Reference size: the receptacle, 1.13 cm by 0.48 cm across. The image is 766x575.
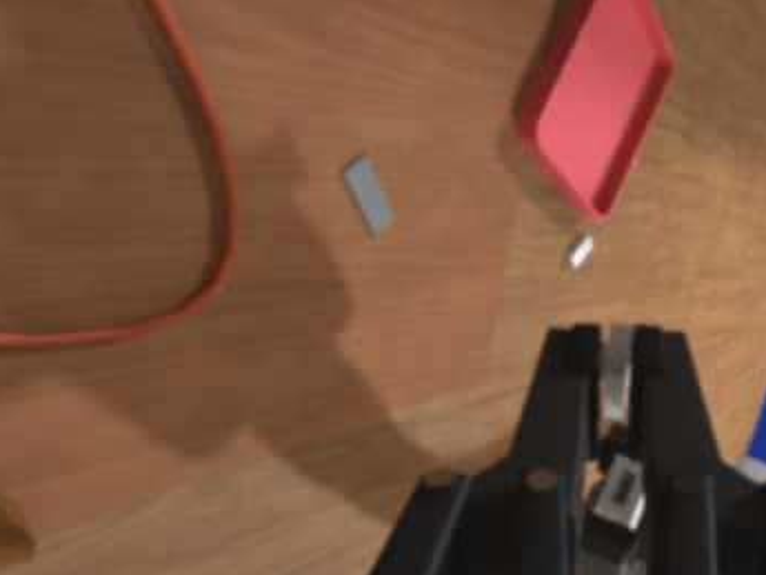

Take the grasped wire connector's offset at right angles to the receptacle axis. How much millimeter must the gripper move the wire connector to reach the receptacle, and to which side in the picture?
4 mm to the right

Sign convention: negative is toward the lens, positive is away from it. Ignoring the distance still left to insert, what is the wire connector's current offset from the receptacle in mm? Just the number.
2

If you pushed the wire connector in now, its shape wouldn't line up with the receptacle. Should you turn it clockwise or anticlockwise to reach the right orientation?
Turn it clockwise.

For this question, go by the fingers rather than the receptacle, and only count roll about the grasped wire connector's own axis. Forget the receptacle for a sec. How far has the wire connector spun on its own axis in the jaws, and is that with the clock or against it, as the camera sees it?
7 degrees with the clock
